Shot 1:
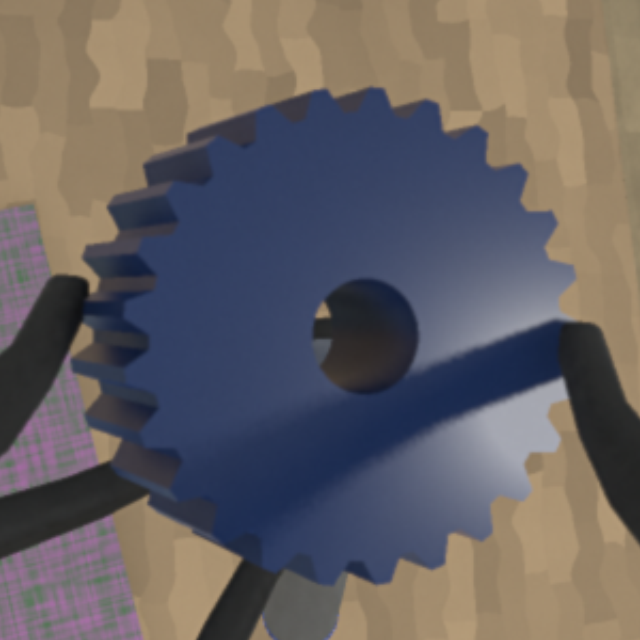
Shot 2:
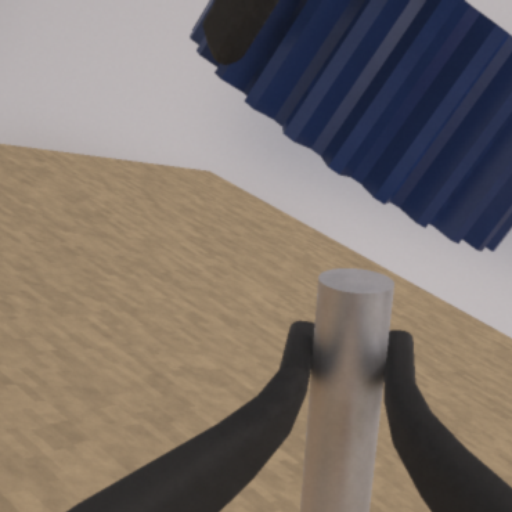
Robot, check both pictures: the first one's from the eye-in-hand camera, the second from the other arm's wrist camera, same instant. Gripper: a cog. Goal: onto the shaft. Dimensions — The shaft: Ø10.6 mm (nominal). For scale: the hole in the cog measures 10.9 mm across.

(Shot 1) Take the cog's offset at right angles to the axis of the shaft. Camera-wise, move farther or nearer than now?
Farther

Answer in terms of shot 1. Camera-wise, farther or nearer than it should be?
Nearer

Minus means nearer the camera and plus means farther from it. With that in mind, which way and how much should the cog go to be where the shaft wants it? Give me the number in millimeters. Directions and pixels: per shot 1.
+1.7 mm

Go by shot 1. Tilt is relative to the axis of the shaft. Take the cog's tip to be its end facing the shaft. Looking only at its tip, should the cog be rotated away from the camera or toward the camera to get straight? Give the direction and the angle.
Toward the camera, 20°

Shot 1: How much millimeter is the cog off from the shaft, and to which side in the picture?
4.9 mm to the left

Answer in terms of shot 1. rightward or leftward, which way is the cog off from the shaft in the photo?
leftward

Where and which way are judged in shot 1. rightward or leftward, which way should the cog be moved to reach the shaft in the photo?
rightward

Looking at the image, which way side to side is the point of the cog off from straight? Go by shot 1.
Left

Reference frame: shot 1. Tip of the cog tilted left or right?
Left
